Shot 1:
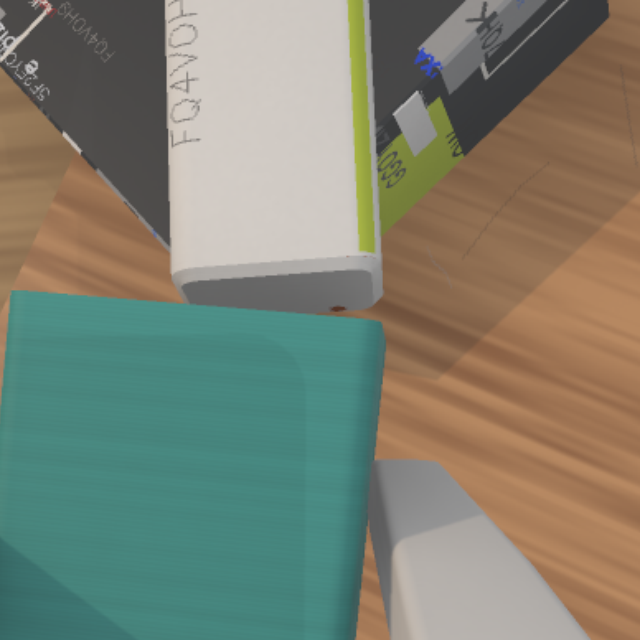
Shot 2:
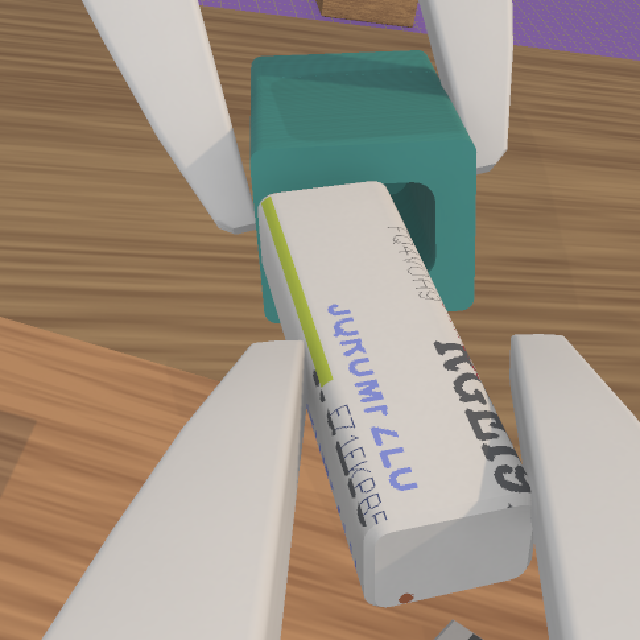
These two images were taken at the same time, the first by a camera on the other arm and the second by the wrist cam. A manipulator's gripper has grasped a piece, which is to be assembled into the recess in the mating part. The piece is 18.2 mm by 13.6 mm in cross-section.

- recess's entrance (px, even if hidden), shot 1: (212, 319)
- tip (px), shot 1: (280, 296)
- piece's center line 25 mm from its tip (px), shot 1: (270, 35)
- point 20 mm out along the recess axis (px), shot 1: (233, 100)
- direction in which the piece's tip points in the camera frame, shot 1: [0.02, 0.99, -0.16]
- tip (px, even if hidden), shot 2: (323, 225)
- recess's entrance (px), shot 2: (367, 234)
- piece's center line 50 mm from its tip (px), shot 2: (423, 479)
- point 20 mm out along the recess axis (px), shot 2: (381, 296)
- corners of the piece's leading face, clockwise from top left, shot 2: (262, 196), (380, 182), (380, 252), (268, 267)
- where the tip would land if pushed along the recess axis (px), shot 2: (322, 219)
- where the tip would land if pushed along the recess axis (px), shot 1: (277, 322)

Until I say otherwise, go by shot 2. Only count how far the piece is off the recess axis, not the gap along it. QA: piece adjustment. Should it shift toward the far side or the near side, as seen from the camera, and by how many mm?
Far side, 3.5 mm

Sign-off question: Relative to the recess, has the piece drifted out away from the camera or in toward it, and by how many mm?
In toward the camera, 3.5 mm

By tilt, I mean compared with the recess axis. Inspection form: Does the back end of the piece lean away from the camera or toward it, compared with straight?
The back end leans 12° away from the camera.

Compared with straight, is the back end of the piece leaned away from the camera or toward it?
Away from the camera

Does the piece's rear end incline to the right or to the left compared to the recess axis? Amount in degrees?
right, 7°

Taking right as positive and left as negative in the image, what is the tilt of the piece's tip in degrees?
-7°

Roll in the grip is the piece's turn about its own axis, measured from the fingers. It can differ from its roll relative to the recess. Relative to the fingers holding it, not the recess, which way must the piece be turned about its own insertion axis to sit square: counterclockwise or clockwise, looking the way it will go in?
Counterclockwise

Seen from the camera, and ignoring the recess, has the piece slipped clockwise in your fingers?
Yes

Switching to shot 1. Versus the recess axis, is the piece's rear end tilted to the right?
no

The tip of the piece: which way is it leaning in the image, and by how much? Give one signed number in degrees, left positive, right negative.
-7°
